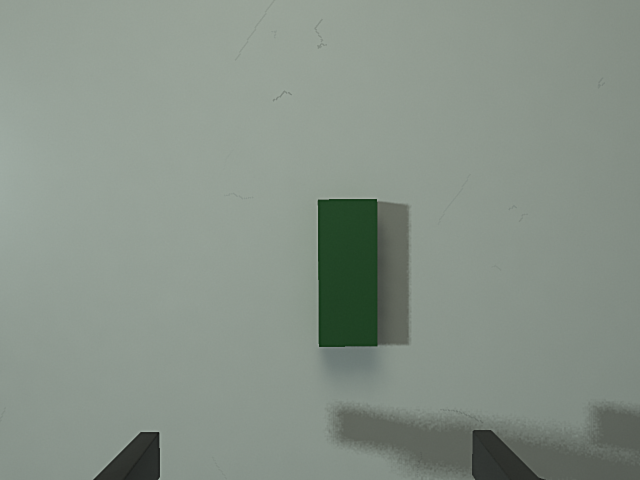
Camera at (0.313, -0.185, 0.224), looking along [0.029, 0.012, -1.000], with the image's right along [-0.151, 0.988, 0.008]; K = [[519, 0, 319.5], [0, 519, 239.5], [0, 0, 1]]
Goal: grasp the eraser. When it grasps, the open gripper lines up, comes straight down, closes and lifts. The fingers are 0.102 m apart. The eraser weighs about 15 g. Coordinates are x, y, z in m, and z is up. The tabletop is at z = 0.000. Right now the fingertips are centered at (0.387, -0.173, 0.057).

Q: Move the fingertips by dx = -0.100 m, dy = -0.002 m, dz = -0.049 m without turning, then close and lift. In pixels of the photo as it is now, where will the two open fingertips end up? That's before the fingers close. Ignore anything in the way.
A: (224, 166) and (469, 166)

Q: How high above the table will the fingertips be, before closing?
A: 0.007 m

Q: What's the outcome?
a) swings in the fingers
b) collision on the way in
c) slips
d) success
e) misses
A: e
